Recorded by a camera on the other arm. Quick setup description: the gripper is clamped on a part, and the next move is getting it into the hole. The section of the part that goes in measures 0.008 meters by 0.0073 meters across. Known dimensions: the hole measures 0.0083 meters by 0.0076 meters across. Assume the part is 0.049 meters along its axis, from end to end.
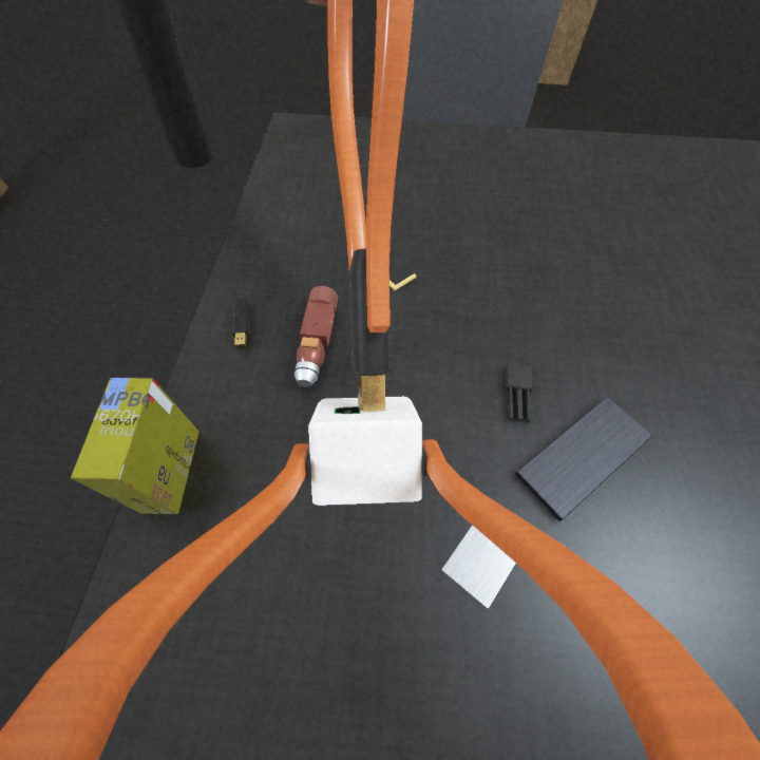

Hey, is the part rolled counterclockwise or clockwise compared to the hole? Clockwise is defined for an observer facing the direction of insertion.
Counterclockwise
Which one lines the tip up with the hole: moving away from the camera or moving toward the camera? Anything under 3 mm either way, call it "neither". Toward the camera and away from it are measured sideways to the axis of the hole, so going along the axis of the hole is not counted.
neither
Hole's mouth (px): (347, 410)
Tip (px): (371, 408)
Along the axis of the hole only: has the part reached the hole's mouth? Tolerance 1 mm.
Yes
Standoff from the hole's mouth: 0.6 mm
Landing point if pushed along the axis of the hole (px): (371, 410)
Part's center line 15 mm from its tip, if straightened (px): (370, 363)
